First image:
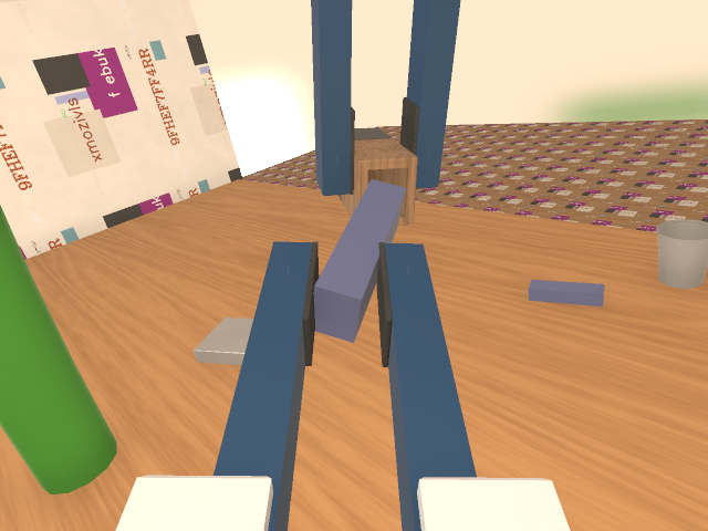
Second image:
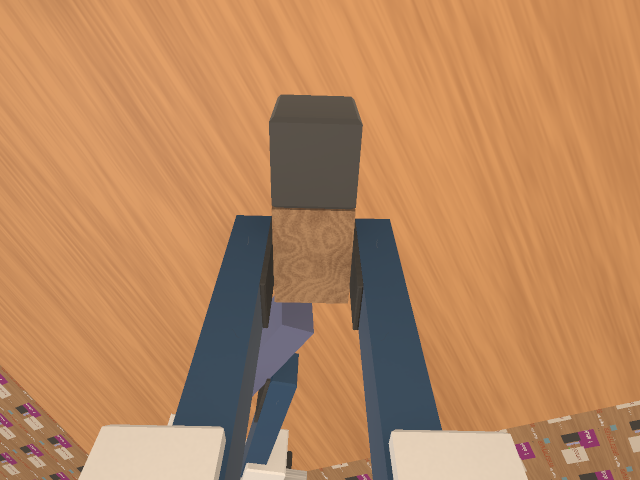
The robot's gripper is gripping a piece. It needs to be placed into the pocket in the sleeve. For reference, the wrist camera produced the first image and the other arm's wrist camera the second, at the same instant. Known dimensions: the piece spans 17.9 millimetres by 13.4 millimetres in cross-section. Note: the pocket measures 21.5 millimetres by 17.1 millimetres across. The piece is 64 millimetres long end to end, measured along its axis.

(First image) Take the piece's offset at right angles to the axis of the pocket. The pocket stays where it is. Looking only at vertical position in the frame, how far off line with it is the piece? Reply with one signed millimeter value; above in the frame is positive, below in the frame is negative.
+1.3 mm
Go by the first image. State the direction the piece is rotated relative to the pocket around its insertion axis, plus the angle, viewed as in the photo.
clockwise, 7°
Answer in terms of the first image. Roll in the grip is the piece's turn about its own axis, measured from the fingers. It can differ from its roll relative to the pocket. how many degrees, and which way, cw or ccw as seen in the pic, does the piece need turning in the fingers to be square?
6° ccw
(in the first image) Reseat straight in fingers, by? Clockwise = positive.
-6°
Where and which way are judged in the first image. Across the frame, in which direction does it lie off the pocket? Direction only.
left
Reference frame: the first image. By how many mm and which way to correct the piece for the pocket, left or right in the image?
5.2 mm right
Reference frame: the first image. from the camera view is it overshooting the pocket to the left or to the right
to the left
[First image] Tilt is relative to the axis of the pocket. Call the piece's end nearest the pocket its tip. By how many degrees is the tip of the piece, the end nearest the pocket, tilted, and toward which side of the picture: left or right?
28° to the right
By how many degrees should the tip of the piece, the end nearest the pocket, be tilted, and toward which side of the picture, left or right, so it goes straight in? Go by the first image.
28° to the left
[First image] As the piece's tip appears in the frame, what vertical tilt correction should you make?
Tip tilted down
